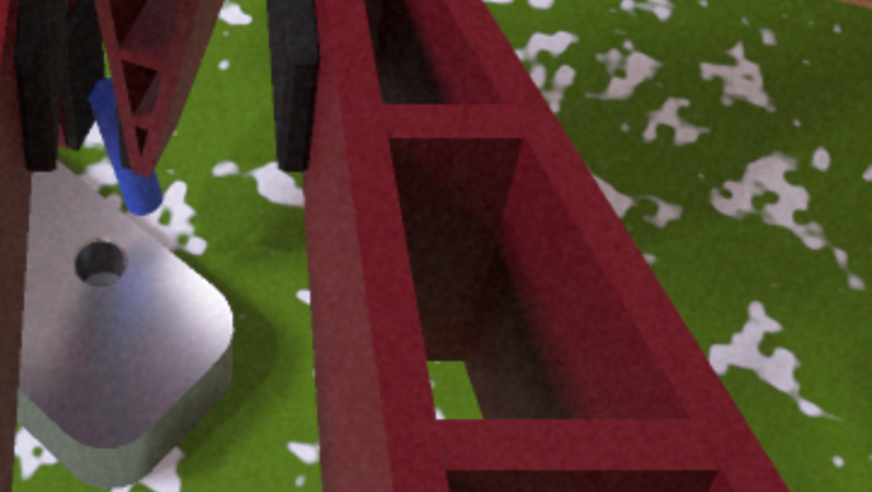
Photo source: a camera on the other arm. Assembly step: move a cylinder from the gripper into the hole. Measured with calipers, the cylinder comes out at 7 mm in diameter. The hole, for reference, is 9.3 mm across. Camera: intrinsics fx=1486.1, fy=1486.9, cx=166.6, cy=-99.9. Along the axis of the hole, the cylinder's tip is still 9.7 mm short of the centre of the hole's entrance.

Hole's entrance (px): (100, 261)
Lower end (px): (144, 199)
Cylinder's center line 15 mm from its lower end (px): (126, 148)
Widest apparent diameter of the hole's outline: 50 px
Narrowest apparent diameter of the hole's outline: 44 px
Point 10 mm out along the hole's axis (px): (97, 232)
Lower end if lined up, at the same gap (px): (97, 233)
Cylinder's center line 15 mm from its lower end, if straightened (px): (141, 151)

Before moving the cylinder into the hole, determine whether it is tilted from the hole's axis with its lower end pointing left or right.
Right

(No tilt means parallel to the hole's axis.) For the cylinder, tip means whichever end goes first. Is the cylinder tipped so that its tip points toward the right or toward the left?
Its tip points toward the right.

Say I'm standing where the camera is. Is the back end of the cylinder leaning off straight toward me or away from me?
Away

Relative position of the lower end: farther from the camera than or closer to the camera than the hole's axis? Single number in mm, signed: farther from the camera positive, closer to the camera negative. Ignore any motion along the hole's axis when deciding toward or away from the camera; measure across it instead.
6.1

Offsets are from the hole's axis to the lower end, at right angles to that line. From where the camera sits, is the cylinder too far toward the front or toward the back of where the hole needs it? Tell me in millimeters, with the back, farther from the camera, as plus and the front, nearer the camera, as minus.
+6.1 mm
